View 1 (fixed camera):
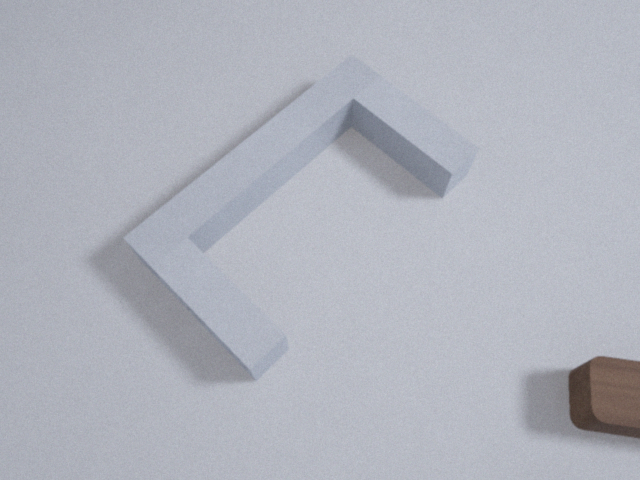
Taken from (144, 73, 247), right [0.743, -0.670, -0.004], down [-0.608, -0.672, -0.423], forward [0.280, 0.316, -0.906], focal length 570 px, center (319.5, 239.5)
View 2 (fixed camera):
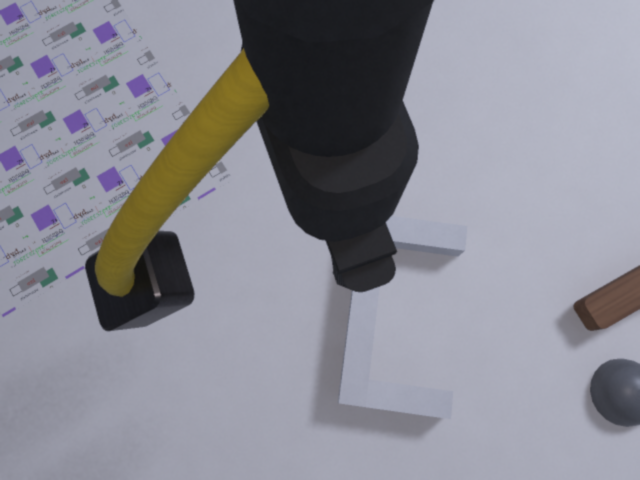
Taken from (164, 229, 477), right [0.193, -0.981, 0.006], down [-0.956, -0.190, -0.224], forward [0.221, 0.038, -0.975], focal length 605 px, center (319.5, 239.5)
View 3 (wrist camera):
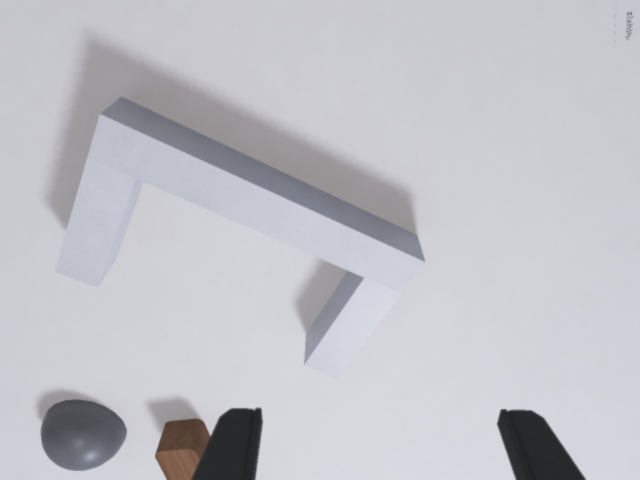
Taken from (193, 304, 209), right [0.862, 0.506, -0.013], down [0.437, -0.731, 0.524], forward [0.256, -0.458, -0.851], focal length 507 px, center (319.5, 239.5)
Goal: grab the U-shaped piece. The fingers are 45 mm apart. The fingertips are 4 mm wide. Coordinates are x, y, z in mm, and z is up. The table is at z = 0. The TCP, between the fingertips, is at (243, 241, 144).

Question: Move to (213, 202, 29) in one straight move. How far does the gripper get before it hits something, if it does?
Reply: All the way
